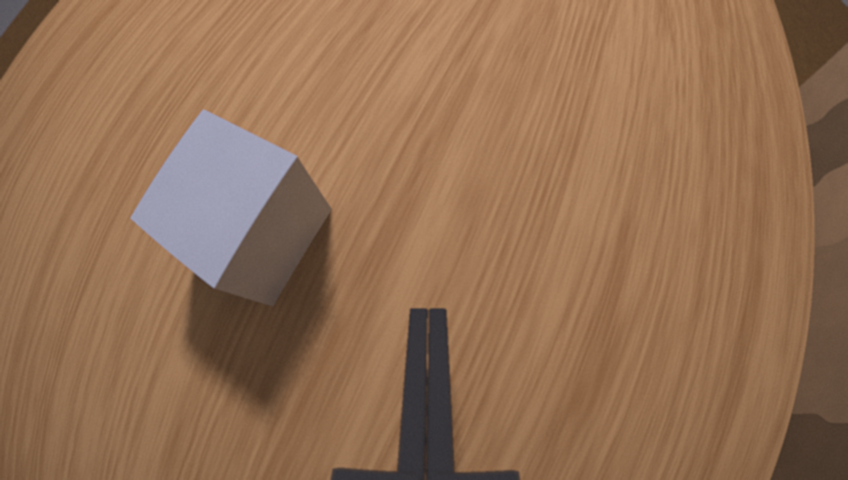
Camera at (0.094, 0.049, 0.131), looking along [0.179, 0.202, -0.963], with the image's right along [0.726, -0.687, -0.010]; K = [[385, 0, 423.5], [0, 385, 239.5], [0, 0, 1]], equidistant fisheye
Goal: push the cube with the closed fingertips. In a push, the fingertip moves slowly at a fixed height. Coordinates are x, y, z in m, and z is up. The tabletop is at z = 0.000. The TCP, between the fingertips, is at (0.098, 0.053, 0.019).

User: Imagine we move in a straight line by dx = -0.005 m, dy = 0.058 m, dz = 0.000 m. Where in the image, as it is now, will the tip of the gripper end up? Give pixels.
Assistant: (293, 201)

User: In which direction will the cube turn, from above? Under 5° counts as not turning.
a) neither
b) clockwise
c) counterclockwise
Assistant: c
